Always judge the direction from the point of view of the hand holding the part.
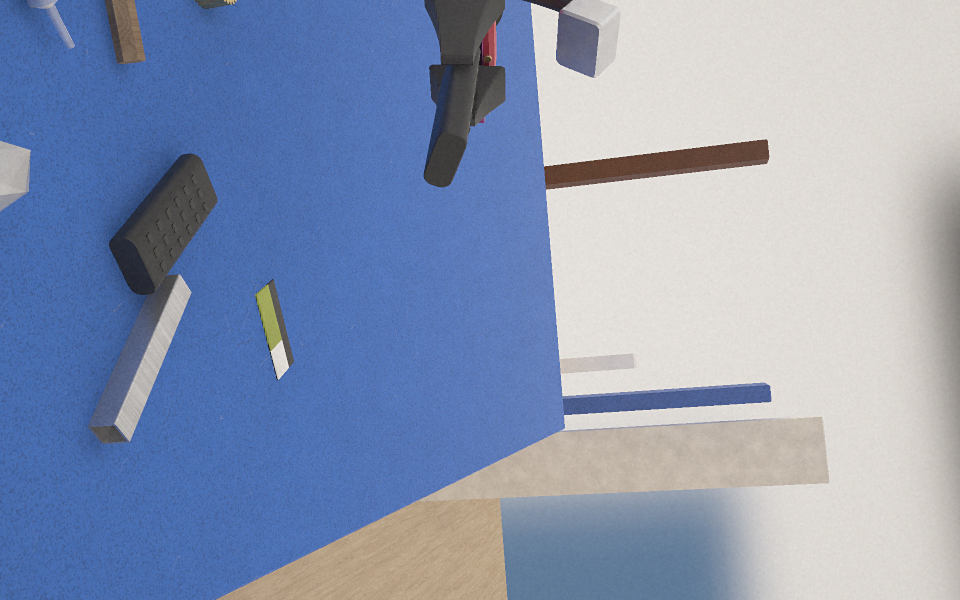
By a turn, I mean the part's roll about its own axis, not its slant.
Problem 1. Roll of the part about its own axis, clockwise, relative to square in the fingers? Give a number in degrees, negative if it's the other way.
-20
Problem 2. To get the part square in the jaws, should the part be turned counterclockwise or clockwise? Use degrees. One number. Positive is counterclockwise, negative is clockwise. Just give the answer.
-20
